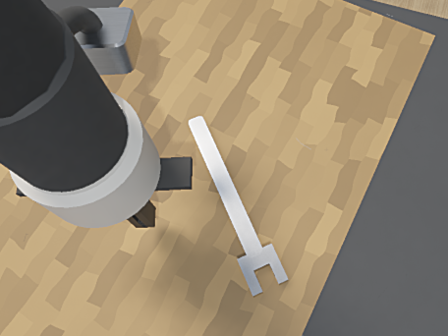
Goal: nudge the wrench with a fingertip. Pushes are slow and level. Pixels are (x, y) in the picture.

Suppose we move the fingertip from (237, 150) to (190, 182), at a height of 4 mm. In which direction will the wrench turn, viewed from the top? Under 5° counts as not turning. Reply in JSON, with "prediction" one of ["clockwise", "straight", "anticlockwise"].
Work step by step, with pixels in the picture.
In the picture, it goes mostly left.
The center of mass is at (234, 206).
The push's line passes above the center of mass.
Pushing left, above the center of mass, turns it counterclockwise.
Answer: {"prediction": "anticlockwise"}
